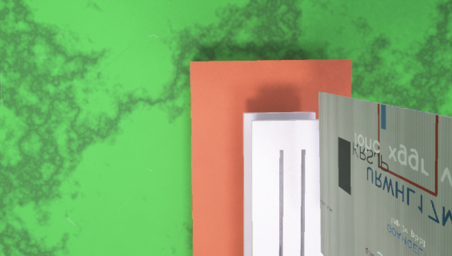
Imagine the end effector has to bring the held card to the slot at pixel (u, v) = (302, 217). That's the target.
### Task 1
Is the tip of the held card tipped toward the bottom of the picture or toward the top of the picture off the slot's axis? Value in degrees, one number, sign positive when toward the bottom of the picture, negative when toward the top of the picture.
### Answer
0
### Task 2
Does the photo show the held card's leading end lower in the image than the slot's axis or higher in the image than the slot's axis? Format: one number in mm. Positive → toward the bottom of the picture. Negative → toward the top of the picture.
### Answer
-24.5
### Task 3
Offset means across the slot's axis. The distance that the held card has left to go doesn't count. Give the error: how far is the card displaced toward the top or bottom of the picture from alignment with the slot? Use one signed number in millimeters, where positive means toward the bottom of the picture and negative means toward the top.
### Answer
-24.5 mm
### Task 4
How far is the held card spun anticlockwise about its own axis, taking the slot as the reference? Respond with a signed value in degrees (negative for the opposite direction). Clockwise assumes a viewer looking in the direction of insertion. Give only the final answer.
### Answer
1
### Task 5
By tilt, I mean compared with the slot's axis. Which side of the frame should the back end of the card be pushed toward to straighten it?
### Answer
Left
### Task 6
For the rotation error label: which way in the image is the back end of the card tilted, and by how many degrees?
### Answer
Right, 2°
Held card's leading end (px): (320, 172)
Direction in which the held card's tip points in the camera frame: [-0.04, -0.06, 1.00]
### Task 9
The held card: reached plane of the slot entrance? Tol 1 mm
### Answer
No
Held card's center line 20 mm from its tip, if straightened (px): (350, 197)
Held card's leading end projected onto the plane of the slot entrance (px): (301, 156)
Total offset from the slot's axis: 24.5 mm
